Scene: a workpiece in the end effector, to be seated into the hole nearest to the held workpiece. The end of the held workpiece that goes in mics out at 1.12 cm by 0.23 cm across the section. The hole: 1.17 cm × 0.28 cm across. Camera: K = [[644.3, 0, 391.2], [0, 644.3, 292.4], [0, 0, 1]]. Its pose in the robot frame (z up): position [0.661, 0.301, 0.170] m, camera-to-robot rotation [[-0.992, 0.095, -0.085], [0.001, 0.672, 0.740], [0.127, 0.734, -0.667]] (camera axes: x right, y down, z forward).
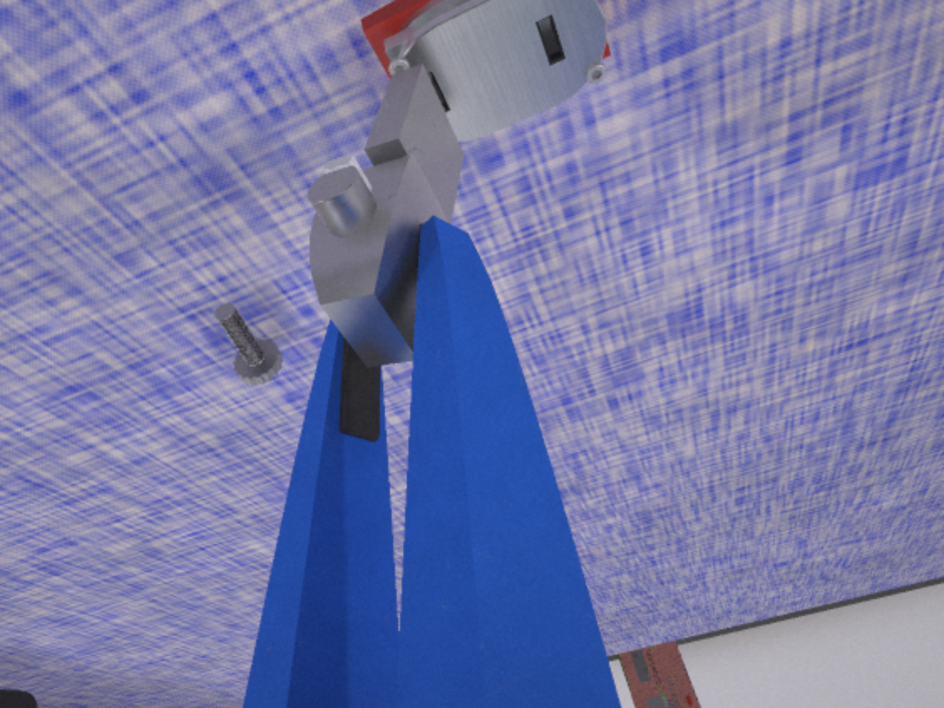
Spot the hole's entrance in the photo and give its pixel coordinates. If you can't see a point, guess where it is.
(434, 94)

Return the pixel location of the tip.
(434, 97)

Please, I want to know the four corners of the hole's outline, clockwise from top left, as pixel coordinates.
(420, 79), (430, 74), (447, 109), (438, 113)

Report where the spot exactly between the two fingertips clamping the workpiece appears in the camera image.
(397, 264)

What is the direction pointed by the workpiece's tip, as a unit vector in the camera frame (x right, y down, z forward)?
[0.18, -0.72, 0.67]

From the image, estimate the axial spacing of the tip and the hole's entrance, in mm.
1.1

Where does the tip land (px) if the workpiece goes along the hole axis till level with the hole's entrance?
(434, 95)

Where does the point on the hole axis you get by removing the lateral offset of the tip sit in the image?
(434, 97)

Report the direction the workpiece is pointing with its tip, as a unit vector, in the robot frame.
[-0.31, 0.01, -0.95]

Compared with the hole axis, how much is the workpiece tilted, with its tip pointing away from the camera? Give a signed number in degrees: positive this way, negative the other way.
6

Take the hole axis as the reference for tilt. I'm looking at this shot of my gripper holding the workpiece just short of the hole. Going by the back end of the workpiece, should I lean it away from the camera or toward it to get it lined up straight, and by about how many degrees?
Away from the camera, 6°

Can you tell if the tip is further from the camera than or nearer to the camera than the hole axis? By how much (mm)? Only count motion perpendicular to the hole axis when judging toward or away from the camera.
0.1 mm further

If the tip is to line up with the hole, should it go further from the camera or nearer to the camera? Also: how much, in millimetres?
0.1 mm nearer

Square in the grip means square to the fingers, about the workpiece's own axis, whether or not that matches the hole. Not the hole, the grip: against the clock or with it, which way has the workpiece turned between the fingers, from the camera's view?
with

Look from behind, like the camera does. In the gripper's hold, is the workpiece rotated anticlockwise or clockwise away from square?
It's rotated clockwise by 28 degrees.

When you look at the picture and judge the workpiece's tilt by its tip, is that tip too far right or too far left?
The tip is too far right.

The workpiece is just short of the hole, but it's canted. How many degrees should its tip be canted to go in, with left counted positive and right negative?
+13°
